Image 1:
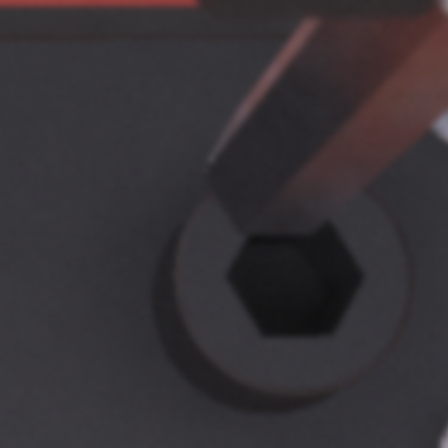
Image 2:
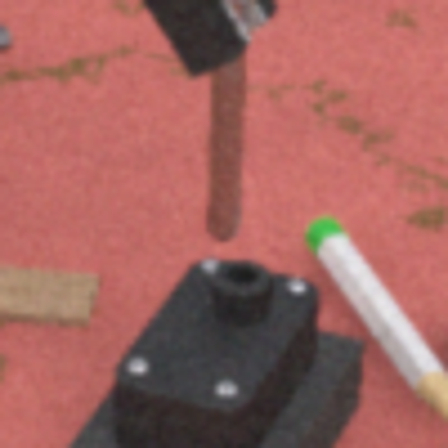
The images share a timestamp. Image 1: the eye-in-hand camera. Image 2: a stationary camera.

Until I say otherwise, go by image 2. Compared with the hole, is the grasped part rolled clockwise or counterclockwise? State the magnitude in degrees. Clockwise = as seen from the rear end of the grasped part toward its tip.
0°
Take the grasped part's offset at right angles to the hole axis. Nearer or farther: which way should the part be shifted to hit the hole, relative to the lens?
Farther
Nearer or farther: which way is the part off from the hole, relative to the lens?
Nearer
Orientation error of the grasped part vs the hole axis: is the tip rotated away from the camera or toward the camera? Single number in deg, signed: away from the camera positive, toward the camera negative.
0
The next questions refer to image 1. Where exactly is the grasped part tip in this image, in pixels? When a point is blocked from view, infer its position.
(271, 175)
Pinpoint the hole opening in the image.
(295, 276)
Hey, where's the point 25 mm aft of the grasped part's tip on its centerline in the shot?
(384, 51)
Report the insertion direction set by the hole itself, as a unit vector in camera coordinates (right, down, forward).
[0.00, 0.16, 0.99]
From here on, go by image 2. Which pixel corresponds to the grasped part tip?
(223, 234)
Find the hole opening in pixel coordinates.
(241, 275)
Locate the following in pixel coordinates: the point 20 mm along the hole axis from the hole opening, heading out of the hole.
(244, 201)
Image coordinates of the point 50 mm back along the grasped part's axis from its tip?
(229, 38)
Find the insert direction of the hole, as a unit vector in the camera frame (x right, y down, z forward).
[0.05, 0.80, 0.59]
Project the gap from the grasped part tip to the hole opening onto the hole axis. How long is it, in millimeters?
12.8 mm
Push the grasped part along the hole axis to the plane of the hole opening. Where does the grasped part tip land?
(221, 281)
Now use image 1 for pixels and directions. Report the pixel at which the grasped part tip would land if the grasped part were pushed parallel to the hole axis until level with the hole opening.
(228, 221)
